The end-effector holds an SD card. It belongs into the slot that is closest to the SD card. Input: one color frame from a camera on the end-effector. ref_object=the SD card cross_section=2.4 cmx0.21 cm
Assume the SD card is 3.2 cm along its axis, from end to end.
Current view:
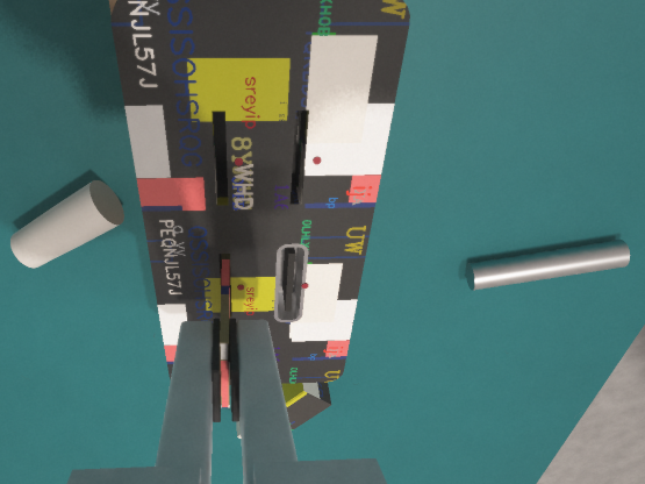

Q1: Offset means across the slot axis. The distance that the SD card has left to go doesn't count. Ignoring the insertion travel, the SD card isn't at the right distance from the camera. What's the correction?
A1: Bring it closer to the camera.
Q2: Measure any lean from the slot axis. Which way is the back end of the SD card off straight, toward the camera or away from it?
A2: Toward the camera, by 3°.
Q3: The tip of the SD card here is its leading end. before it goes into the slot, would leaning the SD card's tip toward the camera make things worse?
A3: no
